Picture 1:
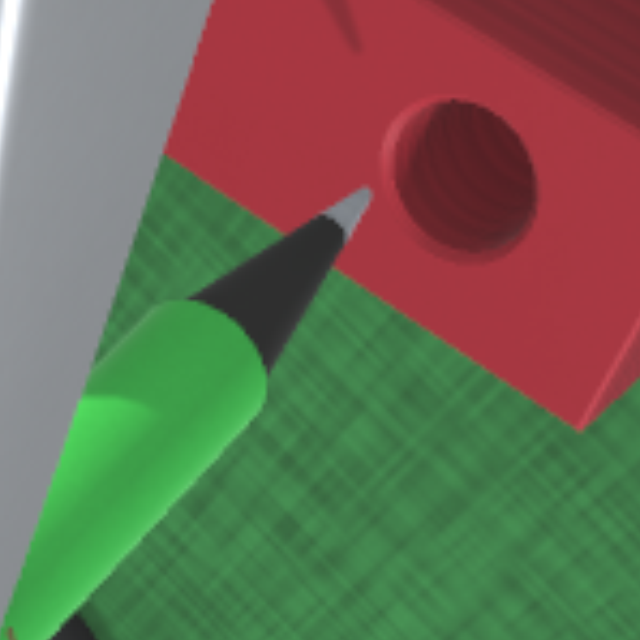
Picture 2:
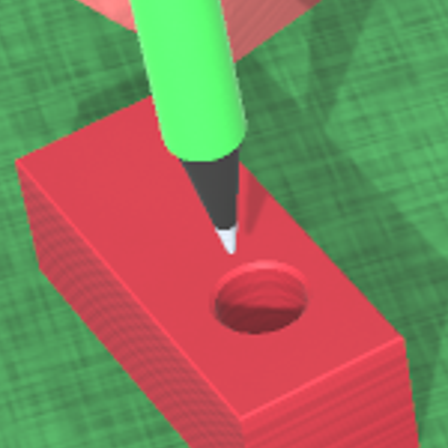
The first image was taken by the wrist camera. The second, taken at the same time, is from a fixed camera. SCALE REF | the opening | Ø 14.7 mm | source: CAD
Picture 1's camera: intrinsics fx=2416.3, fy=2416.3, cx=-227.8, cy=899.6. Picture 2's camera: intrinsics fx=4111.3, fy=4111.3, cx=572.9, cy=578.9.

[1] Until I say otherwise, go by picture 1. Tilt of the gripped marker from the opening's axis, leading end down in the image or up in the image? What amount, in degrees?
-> Up, 6.4°
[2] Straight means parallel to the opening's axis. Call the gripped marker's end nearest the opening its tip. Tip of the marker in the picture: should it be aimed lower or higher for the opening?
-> lower
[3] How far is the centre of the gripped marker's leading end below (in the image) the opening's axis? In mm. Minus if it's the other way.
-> -4.2
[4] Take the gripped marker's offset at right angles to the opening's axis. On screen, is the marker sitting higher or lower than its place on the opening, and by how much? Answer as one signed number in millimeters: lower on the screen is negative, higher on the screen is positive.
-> +4.2 mm
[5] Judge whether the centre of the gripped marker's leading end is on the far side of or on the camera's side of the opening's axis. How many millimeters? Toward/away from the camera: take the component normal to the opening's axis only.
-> Far side, 3.2 mm
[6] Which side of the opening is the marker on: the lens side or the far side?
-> the far side
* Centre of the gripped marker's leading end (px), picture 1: (366, 193)
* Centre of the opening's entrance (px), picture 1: (457, 181)
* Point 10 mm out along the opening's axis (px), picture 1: (398, 227)
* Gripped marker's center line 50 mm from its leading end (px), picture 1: (63, 508)
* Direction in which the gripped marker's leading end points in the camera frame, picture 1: [0.61, -0.65, 0.46]
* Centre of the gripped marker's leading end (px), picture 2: (231, 250)
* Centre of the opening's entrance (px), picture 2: (260, 297)
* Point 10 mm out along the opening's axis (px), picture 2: (252, 251)
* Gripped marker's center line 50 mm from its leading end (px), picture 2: (182, 33)
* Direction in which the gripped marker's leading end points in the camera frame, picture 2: [0.08, 0.57, 0.82]
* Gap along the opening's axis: 7.0 mm
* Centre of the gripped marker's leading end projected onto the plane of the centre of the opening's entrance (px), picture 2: (237, 282)
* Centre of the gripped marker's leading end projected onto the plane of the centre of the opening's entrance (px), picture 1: (407, 162)
